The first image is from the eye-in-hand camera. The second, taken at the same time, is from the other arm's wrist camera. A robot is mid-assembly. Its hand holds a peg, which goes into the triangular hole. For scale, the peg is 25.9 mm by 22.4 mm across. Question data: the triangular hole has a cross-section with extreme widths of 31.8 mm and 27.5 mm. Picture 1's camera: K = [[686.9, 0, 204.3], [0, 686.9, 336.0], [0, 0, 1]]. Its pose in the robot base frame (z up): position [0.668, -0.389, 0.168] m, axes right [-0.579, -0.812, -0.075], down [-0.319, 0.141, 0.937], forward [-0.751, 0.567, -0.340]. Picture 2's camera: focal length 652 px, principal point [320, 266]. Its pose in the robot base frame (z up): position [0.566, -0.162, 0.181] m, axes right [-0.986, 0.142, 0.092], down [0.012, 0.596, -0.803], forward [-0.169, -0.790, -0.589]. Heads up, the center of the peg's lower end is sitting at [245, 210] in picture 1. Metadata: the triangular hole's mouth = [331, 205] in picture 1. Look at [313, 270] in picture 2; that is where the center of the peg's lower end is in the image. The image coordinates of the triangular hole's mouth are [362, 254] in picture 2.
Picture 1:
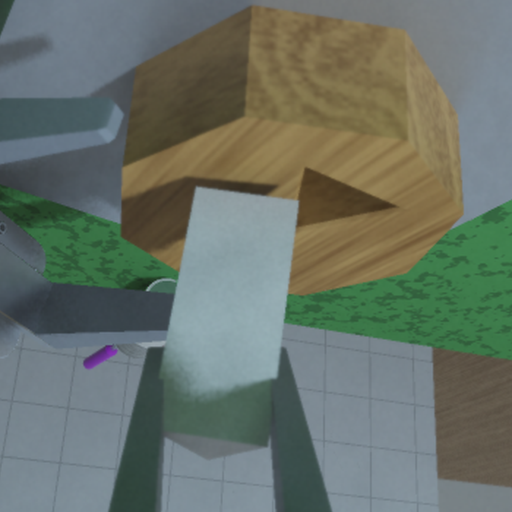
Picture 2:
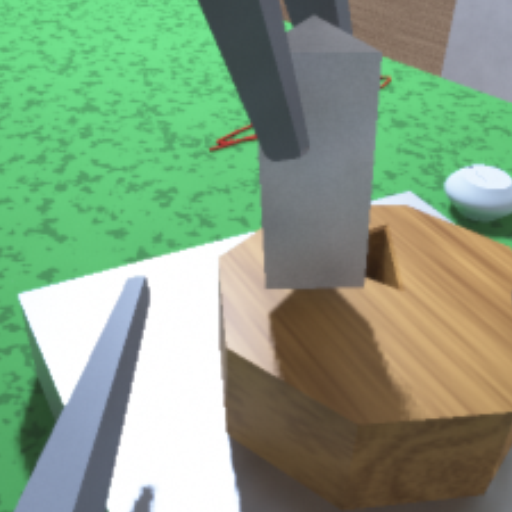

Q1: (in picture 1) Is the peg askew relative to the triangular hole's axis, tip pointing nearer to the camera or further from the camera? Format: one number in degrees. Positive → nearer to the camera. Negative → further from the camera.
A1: -3
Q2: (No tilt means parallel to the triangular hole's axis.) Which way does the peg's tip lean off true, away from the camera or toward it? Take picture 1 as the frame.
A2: Away
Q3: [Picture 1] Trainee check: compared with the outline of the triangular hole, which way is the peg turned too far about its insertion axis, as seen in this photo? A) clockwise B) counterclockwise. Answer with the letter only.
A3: B
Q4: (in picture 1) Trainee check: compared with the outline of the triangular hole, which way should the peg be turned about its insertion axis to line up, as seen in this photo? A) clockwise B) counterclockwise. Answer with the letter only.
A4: A
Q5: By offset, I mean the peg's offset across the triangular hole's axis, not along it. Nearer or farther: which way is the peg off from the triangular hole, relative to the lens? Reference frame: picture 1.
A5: Nearer
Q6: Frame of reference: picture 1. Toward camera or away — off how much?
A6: 7.2 mm toward the camera.
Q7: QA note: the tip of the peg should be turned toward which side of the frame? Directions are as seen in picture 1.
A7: Left
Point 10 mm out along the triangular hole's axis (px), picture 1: [330, 238]
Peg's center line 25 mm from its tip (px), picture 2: [314, 191]
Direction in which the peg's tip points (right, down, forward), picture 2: [-0.02, 0.77, 0.63]
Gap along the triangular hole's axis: 6.2 mm
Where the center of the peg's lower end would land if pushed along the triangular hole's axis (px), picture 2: [312, 288]
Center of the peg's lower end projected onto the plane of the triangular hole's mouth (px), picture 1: [246, 189]
